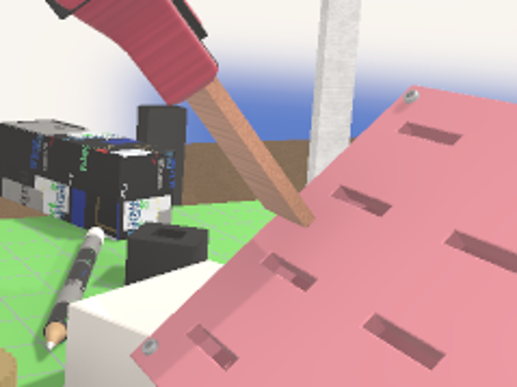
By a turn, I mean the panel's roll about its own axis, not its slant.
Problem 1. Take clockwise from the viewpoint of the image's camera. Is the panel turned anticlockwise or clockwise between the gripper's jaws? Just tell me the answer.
Anticlockwise

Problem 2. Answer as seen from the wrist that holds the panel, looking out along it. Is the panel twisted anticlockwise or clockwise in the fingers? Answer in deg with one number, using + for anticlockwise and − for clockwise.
23

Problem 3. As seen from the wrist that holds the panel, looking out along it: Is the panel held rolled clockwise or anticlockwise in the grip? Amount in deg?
Anticlockwise, 23°
